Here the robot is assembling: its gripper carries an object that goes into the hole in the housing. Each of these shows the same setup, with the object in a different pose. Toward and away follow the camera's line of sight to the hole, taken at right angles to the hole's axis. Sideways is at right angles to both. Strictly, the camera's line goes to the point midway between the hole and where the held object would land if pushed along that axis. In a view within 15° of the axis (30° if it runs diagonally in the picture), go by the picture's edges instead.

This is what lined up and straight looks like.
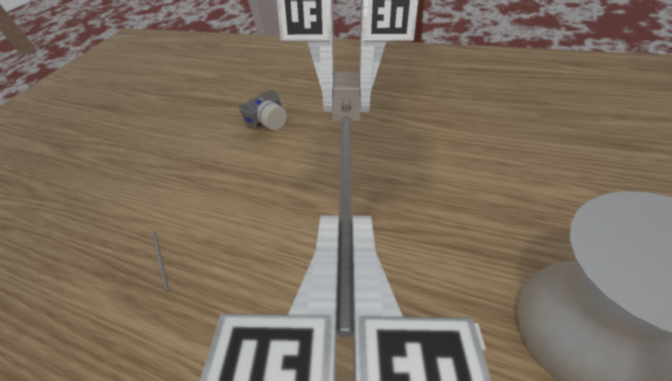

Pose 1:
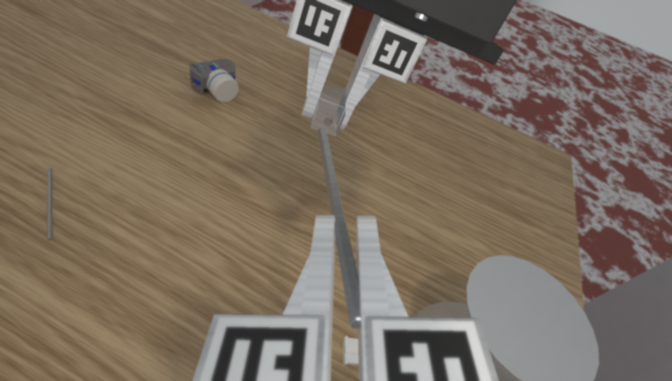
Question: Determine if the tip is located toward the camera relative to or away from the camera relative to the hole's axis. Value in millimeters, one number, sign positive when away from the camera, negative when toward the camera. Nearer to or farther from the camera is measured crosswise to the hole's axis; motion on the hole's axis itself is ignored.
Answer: -1.0
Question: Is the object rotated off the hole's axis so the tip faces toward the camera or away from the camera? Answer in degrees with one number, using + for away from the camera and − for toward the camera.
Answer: 6
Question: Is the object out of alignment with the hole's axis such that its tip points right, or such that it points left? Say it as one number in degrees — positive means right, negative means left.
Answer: -7
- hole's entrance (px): x=327, y=121

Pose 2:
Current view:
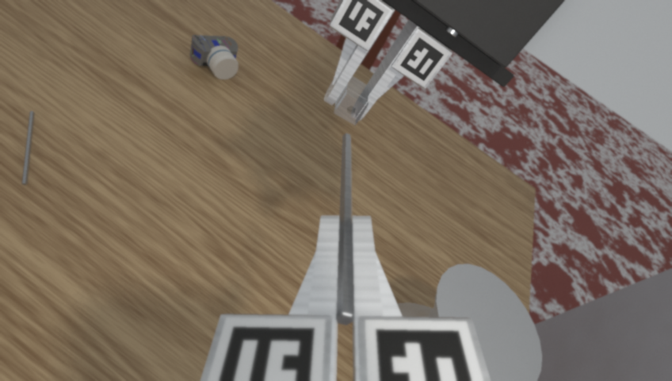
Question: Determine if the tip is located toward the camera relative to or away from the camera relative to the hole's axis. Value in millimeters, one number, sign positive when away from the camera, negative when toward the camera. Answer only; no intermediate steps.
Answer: 0.0
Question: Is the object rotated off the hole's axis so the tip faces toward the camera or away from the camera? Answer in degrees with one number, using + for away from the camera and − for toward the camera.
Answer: 7
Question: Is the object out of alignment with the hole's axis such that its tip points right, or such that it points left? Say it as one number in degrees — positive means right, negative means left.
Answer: -1
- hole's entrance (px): x=351, y=110

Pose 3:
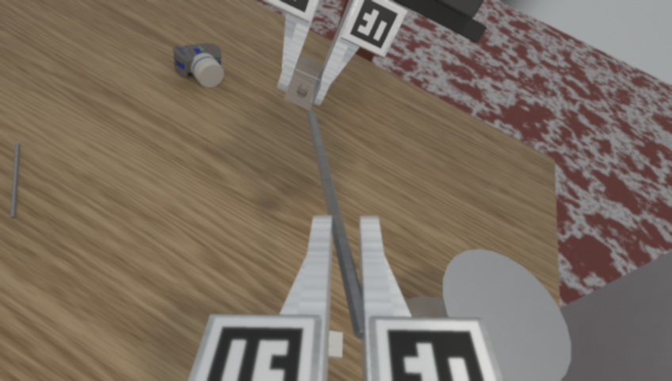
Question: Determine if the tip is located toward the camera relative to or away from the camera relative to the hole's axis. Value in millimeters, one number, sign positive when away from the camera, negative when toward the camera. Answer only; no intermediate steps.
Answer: 1.9
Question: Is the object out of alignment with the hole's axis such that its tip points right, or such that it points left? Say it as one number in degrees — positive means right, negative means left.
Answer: -12
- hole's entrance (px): x=301, y=93

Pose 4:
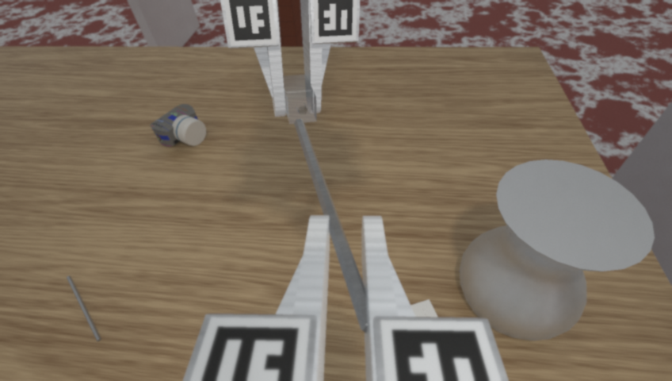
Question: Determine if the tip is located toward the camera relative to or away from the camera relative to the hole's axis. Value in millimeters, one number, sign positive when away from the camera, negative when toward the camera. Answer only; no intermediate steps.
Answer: -1.3
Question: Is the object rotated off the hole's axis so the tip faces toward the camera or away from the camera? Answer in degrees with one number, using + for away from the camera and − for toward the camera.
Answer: 0
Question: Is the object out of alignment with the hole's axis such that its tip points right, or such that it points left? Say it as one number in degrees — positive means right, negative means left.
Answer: 0
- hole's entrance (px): x=302, y=110

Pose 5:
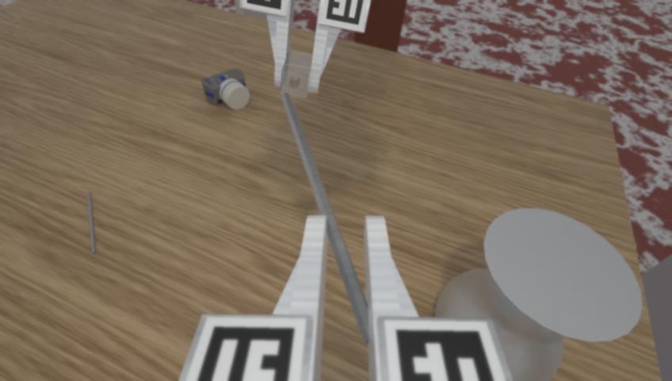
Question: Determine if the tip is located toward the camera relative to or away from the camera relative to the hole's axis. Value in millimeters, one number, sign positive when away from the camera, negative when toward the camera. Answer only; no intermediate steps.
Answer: -5.5
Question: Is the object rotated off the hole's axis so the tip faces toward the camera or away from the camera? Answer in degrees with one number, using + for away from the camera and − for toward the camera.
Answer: -4
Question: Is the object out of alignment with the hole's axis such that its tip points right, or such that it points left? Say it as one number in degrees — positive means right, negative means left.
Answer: -21
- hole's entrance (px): x=294, y=84

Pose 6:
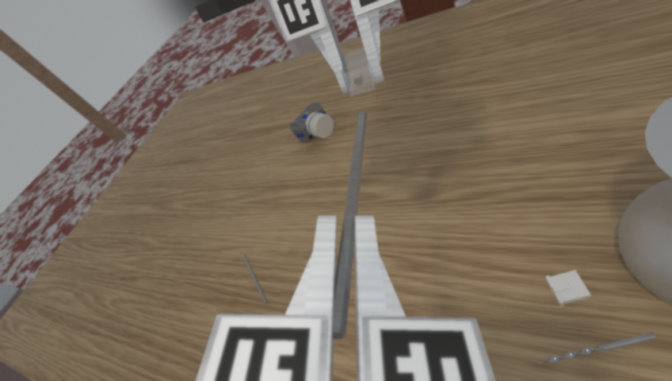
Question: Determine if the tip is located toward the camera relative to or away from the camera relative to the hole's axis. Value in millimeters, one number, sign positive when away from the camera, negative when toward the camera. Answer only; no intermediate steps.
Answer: 2.3
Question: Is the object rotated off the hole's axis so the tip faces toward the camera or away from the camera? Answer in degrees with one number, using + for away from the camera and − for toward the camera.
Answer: -2
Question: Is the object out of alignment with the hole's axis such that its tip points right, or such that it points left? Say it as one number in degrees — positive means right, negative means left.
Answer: 5
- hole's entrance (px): x=358, y=81

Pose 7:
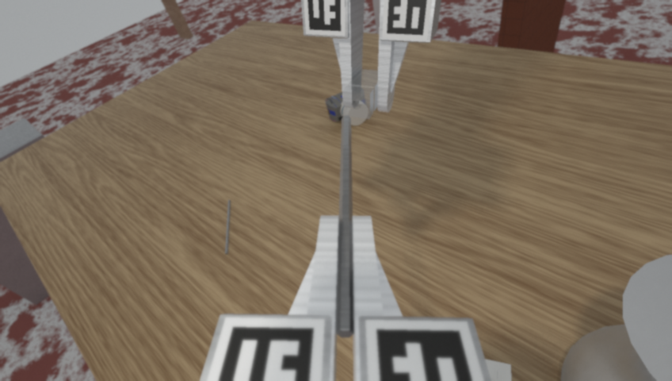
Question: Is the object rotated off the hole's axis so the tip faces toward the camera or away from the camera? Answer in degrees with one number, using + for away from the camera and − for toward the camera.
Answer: 10
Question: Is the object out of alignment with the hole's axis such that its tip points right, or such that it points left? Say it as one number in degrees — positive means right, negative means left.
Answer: -16
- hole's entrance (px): x=356, y=105
